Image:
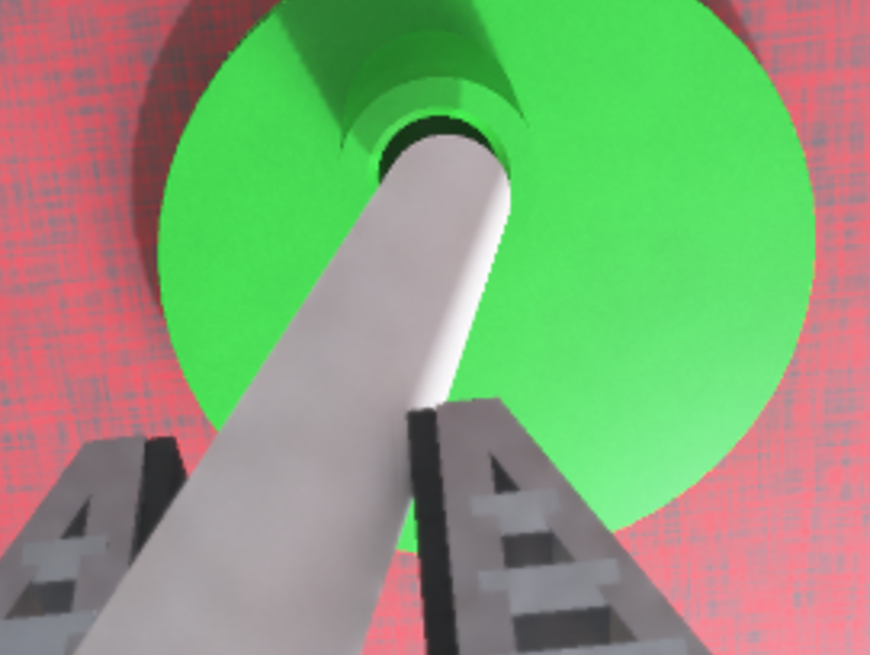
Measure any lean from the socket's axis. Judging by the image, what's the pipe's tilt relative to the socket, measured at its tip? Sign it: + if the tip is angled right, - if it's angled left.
10°
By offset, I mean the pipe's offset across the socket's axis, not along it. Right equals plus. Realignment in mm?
-0.8 mm
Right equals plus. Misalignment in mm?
0.8 mm
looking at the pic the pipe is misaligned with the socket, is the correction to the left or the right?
to the left
